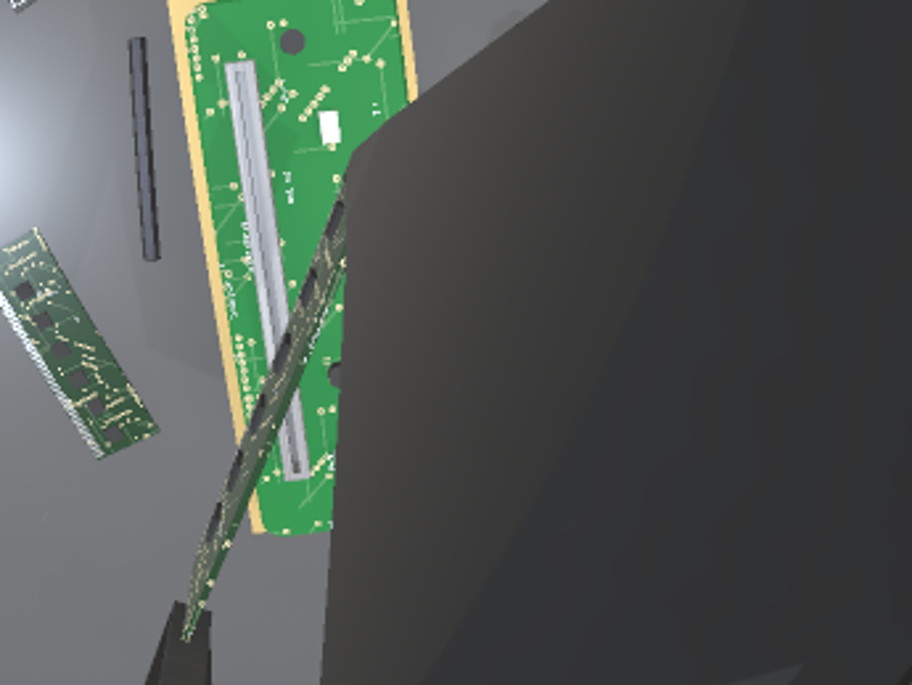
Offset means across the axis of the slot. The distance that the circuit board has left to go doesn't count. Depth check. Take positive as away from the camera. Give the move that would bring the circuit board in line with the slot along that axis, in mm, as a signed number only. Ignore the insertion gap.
-17.7
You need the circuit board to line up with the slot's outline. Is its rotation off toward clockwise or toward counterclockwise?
It's off toward clockwise.
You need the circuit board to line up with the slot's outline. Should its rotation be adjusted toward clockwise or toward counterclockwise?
It should be adjusted toward counterclockwise.
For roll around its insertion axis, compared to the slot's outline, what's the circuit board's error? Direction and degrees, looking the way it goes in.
Clockwise 28°
